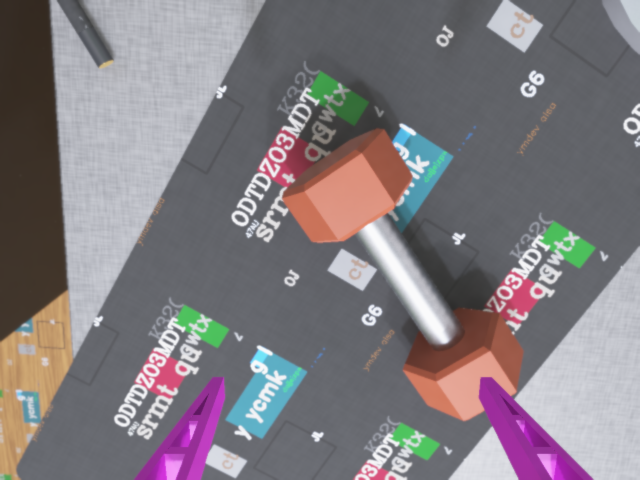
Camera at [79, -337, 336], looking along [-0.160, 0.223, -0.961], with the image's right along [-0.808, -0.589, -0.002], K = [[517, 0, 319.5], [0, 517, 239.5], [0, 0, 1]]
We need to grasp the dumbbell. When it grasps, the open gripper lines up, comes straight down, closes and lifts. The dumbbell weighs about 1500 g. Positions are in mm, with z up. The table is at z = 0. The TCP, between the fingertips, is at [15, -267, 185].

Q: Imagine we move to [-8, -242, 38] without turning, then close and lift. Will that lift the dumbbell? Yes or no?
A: No
